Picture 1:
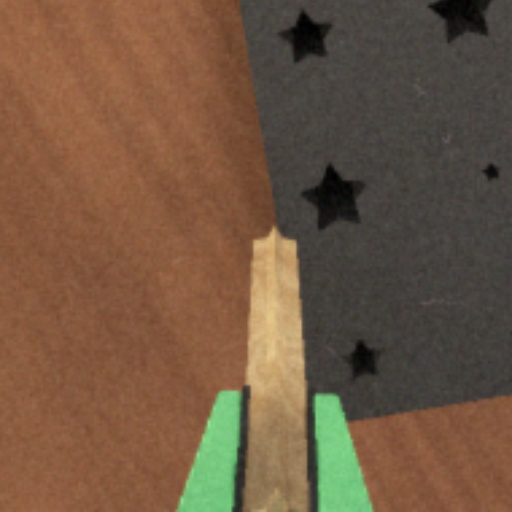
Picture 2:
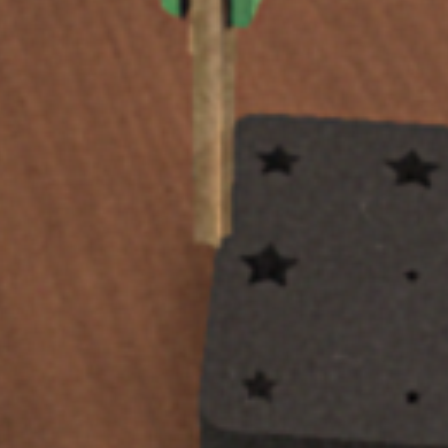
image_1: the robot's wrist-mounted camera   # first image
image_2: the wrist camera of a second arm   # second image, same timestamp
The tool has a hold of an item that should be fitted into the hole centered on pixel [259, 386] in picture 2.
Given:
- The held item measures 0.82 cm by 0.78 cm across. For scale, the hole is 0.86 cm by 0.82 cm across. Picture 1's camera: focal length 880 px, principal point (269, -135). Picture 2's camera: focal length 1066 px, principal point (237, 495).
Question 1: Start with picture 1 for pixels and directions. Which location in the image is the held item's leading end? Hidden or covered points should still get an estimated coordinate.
(274, 247)
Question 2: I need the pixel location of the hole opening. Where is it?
(363, 361)
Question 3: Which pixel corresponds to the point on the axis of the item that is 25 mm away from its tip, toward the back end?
(275, 310)
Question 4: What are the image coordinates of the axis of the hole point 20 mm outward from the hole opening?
(373, 420)
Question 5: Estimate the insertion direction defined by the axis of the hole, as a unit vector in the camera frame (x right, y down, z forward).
[0.02, 0.02, 1.00]
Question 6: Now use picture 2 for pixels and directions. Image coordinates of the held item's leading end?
(210, 235)
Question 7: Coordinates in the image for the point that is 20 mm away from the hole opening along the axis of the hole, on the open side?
(262, 327)
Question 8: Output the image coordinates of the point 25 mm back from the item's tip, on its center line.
(211, 147)
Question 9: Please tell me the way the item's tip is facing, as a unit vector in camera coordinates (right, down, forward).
[-0.03, 0.48, 0.88]
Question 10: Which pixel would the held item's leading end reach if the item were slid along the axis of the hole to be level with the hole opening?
(211, 271)
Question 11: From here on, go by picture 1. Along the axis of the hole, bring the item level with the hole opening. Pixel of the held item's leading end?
(275, 223)
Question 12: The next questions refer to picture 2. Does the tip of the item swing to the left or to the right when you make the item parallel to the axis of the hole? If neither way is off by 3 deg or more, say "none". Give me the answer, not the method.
none
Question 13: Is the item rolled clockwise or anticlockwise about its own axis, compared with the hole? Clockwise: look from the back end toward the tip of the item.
Clockwise
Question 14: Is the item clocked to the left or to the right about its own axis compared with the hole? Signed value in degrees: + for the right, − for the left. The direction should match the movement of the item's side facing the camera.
-11
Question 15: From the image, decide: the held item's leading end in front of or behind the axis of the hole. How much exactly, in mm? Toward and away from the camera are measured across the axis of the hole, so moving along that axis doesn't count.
31.5 mm behind
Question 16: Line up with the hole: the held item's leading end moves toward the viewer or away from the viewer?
Toward
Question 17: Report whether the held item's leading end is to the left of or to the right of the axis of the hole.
Left
